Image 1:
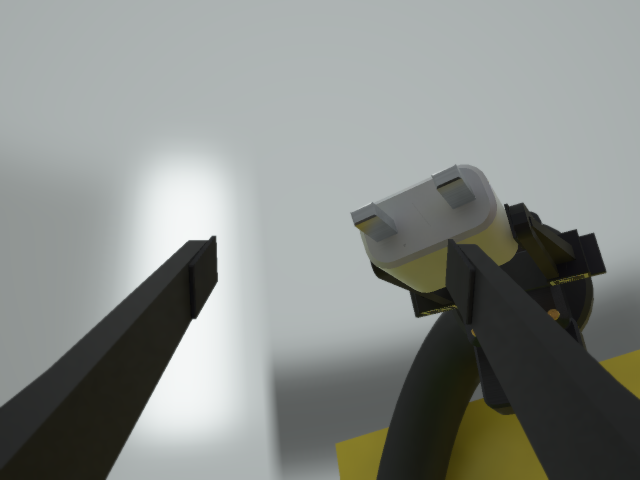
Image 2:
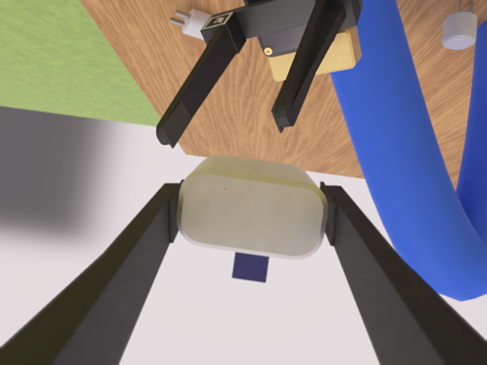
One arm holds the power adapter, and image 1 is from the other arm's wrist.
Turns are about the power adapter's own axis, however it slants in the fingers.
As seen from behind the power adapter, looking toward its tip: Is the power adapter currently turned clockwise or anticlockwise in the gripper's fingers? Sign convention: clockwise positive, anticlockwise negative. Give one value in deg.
7
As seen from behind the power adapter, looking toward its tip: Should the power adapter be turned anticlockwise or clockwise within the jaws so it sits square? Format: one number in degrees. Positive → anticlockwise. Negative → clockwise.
7
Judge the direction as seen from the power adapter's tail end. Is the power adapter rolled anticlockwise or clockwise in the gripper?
clockwise
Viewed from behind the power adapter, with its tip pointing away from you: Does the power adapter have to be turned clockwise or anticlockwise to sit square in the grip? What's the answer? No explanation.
anticlockwise
